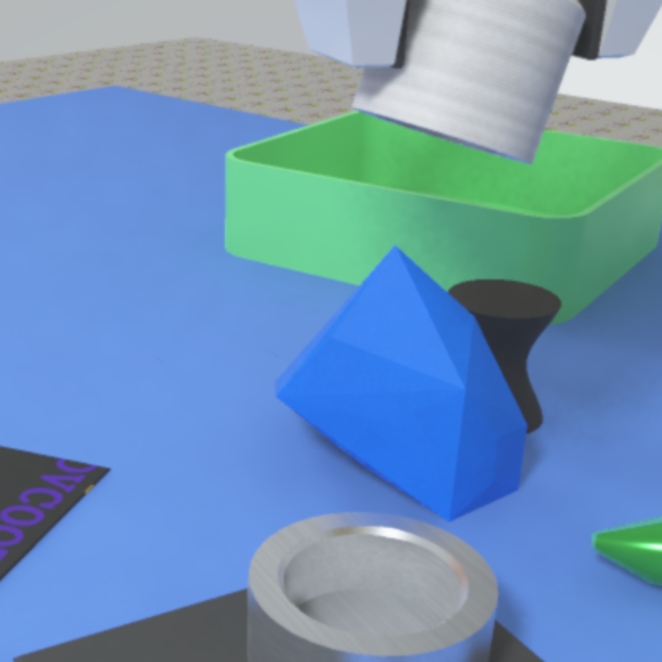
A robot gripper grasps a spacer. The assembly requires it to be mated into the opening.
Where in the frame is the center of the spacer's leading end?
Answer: (441, 135)

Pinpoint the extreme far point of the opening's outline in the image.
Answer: (377, 530)

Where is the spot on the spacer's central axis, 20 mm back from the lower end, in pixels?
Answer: (484, 6)

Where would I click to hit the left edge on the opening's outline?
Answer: (284, 567)

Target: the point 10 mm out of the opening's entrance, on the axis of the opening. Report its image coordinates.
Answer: (376, 529)

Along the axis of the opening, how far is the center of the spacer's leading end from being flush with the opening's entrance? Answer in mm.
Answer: 74 mm

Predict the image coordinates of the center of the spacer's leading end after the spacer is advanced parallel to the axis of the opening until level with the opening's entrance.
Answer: (402, 535)

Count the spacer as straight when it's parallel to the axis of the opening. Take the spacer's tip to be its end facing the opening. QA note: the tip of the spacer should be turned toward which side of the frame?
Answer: Right

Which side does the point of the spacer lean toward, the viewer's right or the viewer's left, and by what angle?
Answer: The viewer's left, 14°

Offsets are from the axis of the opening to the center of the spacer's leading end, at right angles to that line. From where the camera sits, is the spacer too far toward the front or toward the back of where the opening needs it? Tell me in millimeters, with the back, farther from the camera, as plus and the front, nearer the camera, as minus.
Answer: +15 mm

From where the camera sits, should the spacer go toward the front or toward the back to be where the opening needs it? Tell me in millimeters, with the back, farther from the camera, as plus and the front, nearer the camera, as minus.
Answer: -15 mm

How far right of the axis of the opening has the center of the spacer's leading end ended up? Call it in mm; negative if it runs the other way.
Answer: 5

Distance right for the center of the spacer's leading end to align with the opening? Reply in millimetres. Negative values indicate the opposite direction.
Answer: -5

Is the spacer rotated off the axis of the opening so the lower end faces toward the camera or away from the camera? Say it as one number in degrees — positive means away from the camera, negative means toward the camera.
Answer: -14

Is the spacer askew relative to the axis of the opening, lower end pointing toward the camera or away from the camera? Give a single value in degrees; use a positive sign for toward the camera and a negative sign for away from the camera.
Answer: 14
